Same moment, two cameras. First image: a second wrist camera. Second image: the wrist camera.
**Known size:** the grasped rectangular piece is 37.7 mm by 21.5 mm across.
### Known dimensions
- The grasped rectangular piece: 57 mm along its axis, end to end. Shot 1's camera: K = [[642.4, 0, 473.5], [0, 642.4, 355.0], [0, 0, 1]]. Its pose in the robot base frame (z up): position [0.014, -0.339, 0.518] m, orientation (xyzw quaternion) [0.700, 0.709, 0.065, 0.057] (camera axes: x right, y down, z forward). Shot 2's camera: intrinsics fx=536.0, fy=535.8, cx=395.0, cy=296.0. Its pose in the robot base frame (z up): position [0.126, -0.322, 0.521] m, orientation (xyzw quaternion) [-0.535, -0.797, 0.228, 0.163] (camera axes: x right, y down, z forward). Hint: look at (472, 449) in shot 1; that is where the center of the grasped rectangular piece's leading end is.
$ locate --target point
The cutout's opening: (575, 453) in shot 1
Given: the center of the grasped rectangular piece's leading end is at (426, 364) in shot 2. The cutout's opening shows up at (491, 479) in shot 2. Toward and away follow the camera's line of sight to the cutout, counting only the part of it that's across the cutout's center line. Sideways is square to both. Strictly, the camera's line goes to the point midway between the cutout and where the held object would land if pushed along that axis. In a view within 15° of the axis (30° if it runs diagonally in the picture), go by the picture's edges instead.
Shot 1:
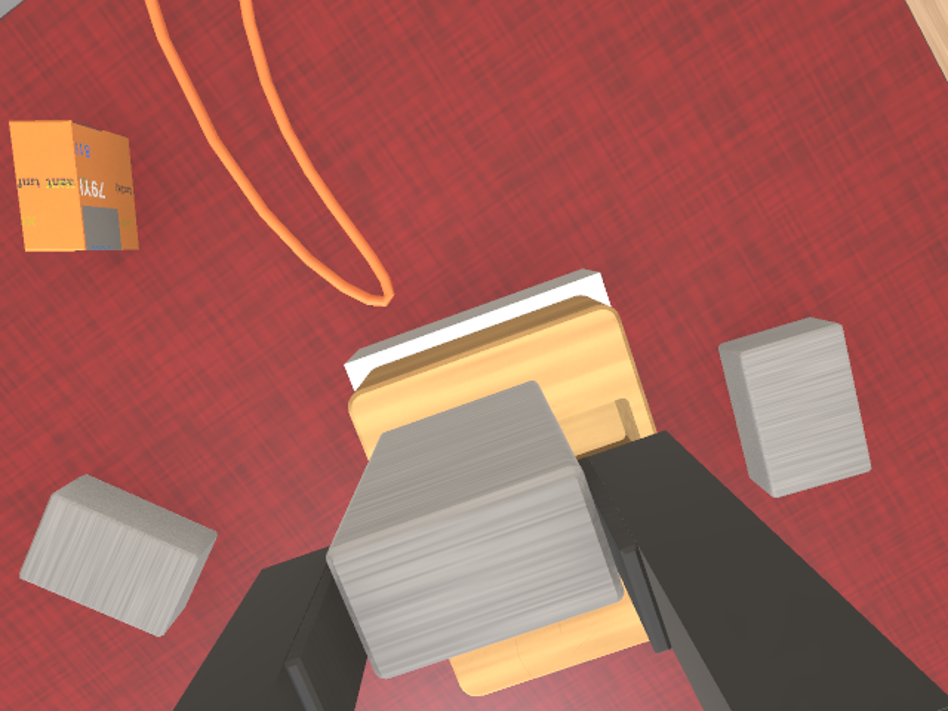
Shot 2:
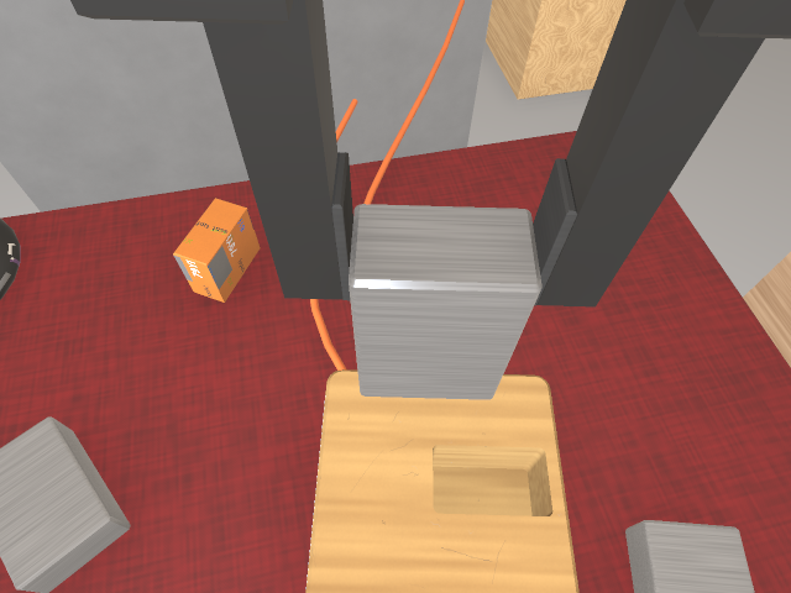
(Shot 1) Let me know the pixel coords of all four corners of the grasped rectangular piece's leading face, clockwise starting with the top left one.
(384, 436), (532, 384), (560, 461), (414, 511)

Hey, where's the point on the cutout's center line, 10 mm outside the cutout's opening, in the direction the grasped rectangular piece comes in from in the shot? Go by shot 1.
(581, 465)

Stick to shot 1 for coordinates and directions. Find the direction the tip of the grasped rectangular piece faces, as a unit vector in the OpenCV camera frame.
[-0.01, -0.17, 0.99]

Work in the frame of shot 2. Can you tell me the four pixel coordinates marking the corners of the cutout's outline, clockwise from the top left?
(432, 444), (544, 447), (553, 516), (433, 513)

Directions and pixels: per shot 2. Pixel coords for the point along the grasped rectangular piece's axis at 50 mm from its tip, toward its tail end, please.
(441, 264)

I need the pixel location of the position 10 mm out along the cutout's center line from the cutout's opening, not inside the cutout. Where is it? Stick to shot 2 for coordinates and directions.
(496, 471)

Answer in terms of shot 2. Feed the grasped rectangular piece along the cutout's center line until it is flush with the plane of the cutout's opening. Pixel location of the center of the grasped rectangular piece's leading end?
(419, 410)

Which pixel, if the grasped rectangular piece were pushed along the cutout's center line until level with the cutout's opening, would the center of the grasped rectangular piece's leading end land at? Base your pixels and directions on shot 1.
(471, 407)

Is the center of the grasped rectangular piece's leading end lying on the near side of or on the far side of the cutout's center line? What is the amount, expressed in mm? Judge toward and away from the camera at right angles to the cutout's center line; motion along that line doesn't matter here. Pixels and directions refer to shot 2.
Far side, 13.1 mm

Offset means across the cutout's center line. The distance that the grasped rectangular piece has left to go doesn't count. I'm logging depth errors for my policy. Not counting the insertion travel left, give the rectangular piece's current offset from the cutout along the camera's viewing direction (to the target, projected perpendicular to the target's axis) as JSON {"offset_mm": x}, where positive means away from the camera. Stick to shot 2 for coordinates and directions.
{"offset_mm": 13.1}

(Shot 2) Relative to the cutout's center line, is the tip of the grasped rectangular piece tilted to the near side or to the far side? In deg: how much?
0°
